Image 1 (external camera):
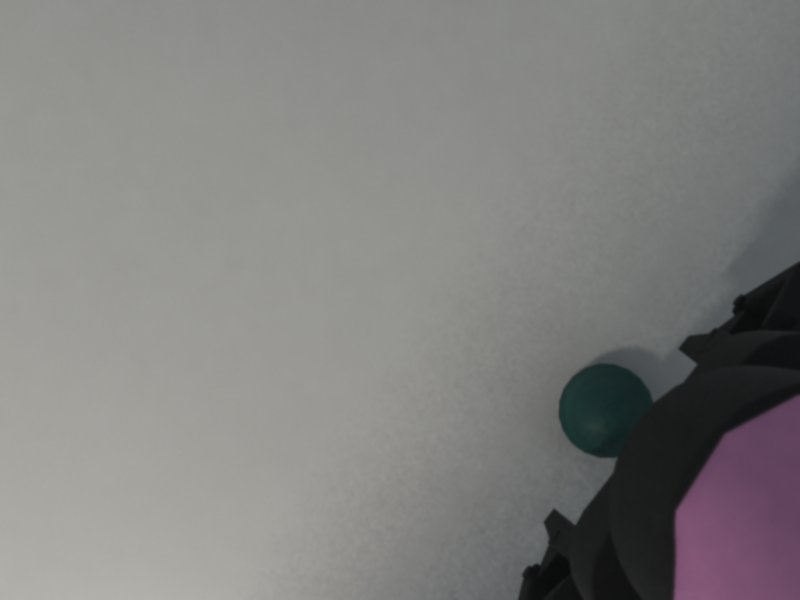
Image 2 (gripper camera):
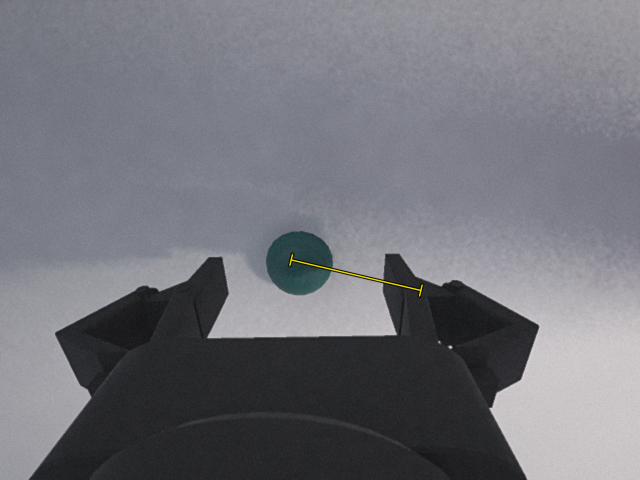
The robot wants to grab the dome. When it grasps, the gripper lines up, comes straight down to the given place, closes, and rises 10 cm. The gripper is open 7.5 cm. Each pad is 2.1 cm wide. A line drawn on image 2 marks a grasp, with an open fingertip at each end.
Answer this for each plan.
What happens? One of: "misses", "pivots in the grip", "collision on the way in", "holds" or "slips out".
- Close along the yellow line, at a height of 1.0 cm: collision on the way in
